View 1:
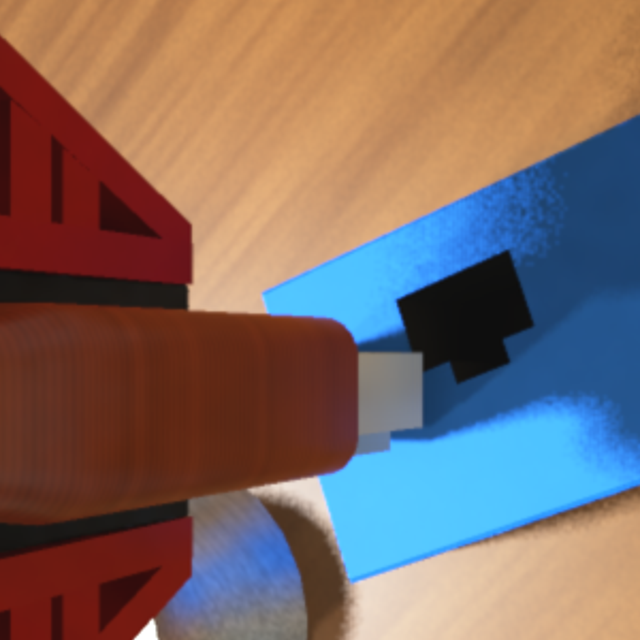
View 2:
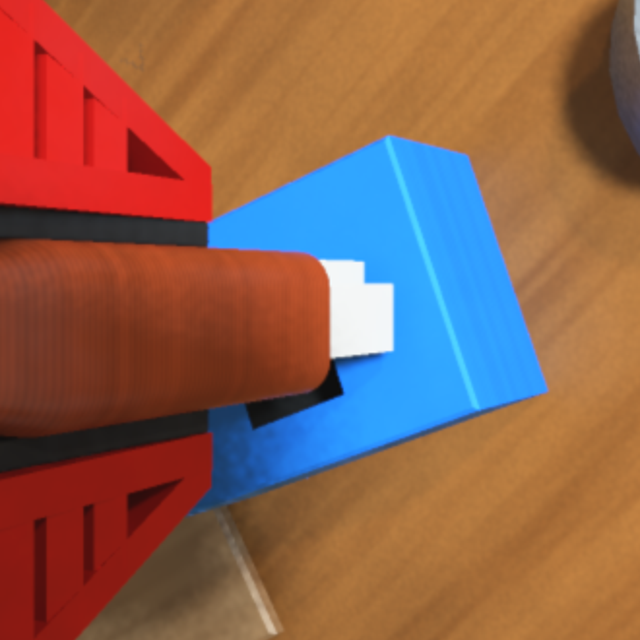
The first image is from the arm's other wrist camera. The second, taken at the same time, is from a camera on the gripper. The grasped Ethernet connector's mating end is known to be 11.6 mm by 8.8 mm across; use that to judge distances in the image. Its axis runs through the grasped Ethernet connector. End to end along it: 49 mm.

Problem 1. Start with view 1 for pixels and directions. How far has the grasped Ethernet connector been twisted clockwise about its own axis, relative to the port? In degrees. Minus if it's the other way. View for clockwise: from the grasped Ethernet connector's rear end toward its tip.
+20
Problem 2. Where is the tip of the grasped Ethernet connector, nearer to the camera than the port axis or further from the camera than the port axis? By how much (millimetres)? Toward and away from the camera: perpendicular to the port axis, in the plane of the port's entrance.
8.4 mm further
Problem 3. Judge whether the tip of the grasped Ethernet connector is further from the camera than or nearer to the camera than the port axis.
further
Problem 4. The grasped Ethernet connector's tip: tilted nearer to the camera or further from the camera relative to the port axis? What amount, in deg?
0°
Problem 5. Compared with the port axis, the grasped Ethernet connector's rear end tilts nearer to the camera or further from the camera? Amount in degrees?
0°
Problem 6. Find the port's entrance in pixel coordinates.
(463, 312)
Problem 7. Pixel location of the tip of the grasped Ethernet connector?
(367, 389)
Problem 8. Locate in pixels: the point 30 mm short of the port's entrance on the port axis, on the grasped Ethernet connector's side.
(254, 297)
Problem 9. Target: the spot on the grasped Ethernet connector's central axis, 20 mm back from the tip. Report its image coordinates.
(226, 397)
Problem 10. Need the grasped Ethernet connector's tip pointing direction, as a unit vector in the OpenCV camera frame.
[0.38, 0.00, 0.93]
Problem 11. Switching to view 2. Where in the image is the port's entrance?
(287, 379)
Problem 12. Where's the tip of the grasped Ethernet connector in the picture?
(343, 316)
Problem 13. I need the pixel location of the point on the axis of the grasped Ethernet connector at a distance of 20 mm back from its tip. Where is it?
(211, 323)
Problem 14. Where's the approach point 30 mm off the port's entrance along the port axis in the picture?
(63, 412)
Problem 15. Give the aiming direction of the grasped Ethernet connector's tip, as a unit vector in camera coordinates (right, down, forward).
[0.38, 0.00, 0.93]
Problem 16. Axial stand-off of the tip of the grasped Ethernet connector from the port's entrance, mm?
2.4 mm
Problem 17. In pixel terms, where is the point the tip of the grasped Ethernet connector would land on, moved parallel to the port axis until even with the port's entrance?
(356, 315)
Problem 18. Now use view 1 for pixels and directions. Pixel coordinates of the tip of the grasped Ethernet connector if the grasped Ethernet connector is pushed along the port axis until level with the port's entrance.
(381, 388)
